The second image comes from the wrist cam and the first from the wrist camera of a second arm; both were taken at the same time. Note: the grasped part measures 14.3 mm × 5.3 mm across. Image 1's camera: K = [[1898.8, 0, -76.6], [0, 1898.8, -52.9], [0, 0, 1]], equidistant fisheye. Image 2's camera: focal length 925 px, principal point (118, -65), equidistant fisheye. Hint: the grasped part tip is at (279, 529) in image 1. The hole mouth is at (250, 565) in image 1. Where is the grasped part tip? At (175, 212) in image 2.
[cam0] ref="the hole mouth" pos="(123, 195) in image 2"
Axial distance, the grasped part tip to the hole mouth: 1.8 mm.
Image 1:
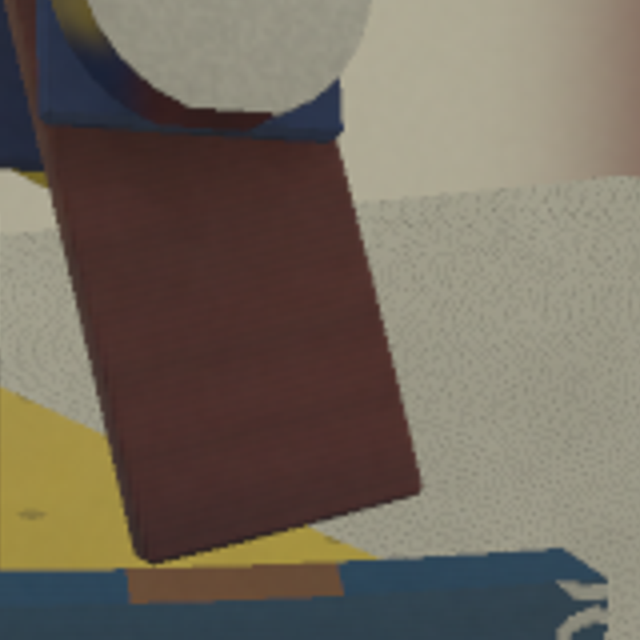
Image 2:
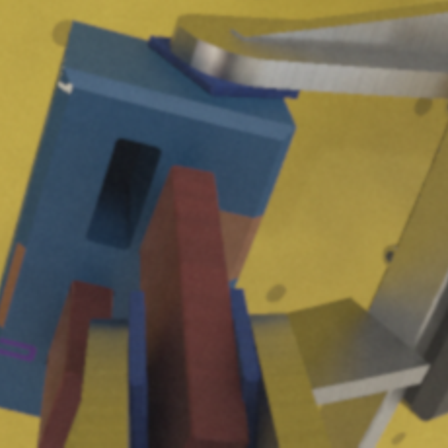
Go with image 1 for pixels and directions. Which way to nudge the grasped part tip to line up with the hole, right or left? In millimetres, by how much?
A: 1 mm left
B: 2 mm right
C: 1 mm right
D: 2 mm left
D

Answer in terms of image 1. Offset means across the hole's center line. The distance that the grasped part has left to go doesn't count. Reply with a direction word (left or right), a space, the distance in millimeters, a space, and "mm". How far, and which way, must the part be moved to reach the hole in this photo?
left 2 mm

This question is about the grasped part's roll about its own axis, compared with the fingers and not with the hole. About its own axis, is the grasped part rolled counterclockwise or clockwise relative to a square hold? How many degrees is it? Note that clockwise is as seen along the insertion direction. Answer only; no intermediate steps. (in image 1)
Clockwise, 16°

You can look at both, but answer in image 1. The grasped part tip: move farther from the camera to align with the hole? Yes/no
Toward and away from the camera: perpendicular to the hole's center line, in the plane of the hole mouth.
Yes

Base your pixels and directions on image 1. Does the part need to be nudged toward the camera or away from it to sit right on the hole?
Away from it

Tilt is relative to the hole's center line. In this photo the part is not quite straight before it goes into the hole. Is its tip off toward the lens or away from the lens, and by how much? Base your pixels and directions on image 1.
Away from the lens, 6°

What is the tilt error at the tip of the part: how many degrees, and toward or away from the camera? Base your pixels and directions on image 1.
6° away from the camera

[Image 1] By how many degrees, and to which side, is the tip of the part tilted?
12° to the right

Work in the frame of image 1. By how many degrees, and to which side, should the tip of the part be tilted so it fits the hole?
12° to the left

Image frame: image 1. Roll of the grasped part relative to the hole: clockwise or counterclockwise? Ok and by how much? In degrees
Counterclockwise, 1°
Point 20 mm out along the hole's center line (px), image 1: (239, 199)
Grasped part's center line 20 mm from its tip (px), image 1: (187, 145)
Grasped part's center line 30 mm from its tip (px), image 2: (191, 416)
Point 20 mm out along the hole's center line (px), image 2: (122, 285)
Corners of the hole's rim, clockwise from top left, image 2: (117, 136), (163, 148), (128, 251), (84, 240)
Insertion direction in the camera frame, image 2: [0.01, -0.19, 0.98]
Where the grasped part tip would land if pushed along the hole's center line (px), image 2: (175, 205)
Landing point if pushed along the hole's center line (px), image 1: (280, 564)
